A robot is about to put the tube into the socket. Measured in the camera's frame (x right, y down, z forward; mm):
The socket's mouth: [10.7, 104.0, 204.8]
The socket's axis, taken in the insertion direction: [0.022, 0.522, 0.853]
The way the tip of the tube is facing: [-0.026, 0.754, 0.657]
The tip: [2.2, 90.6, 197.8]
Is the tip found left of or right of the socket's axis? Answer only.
left
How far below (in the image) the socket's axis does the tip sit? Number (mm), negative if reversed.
-7.7
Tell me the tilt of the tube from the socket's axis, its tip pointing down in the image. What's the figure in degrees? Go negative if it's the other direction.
17
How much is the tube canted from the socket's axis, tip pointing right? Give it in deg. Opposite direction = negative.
-3
